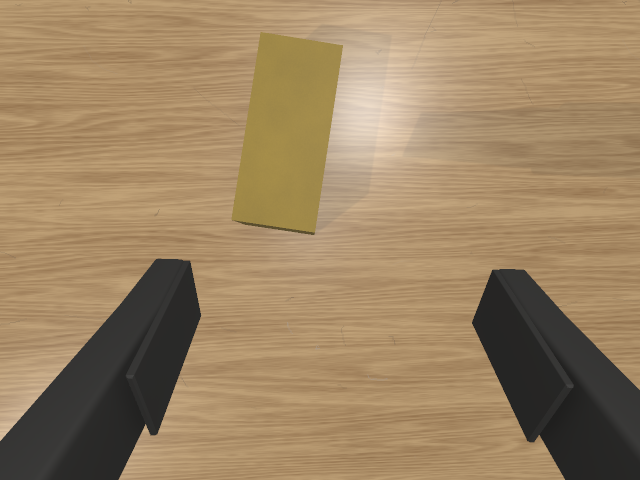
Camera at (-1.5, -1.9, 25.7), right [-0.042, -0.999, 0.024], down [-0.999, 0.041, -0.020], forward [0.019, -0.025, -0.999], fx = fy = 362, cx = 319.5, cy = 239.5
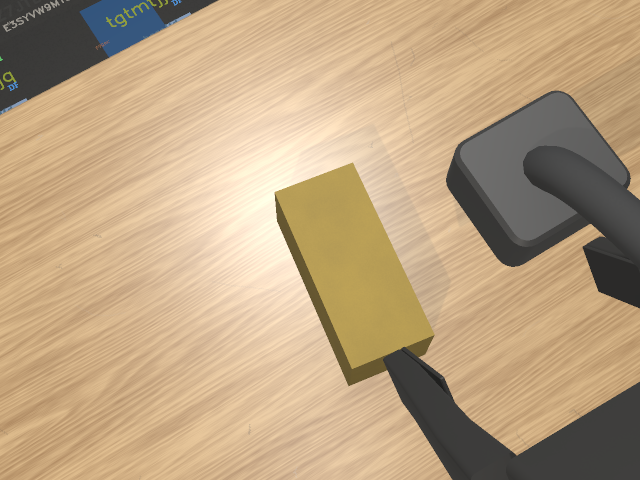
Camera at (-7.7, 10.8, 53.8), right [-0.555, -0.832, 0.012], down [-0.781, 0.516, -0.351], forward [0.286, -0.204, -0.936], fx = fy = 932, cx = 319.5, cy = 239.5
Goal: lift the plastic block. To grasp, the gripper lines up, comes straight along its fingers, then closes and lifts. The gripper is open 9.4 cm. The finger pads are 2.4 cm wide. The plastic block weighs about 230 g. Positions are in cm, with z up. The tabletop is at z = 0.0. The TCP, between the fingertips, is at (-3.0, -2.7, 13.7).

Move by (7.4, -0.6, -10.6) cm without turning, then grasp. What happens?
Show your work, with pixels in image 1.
Open fingertips: (255, 149) and (404, 155)
Their height above the table: 3.1 cm
Way in: a finger hits the plastic block at (236, 184).
Answer: A finger hits the plastic block on the way in.

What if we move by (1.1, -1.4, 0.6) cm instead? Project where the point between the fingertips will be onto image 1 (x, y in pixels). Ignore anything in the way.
(383, 257)

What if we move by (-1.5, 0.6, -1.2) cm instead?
(323, 329)

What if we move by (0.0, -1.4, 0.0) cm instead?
(382, 291)

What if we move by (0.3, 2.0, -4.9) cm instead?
(287, 274)

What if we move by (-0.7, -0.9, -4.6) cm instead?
(352, 295)

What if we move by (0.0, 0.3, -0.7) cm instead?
(330, 290)

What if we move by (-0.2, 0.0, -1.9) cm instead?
(336, 292)
